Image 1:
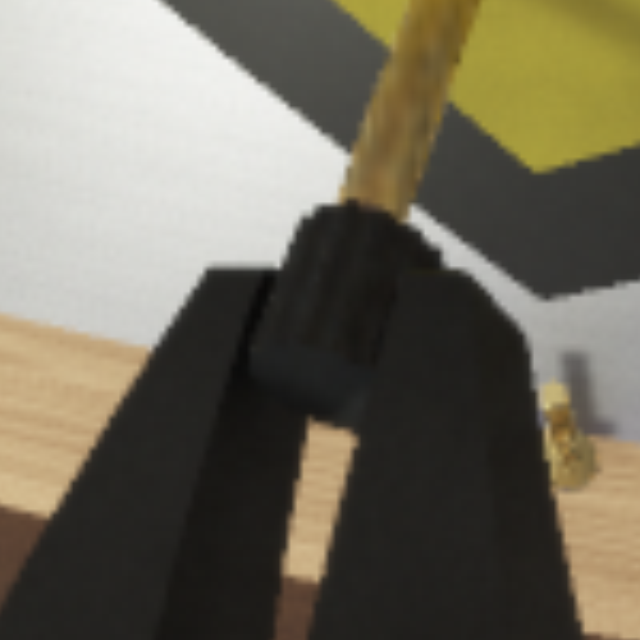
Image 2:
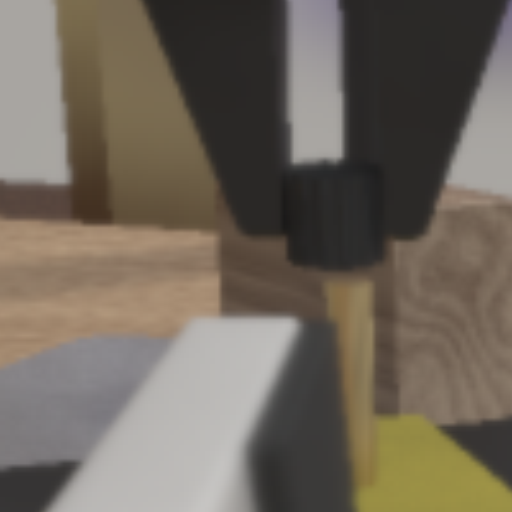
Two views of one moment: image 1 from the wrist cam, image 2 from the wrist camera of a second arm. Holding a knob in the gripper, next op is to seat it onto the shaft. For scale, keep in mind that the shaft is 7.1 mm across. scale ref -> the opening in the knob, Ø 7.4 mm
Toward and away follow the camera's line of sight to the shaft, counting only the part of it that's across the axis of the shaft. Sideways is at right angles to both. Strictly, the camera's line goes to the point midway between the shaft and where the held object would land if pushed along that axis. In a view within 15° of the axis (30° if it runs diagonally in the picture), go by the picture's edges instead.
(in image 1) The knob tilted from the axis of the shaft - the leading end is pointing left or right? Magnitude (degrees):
right, 2°

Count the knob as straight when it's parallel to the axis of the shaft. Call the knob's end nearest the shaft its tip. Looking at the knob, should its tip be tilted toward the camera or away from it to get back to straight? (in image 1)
toward
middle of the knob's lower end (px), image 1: (374, 254)
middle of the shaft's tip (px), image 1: (368, 221)
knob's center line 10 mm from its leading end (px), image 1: (341, 349)
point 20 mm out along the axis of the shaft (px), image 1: (309, 421)
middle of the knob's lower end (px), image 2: (337, 258)
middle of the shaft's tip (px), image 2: (348, 280)
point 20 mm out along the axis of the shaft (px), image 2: (344, 152)
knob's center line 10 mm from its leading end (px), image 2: (334, 196)
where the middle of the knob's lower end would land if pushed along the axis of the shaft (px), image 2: (338, 279)
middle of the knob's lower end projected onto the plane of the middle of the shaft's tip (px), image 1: (384, 222)

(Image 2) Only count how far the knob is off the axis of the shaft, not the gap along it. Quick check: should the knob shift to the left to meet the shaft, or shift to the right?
It should shift to the right.

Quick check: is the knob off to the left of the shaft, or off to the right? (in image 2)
It's off to the left.
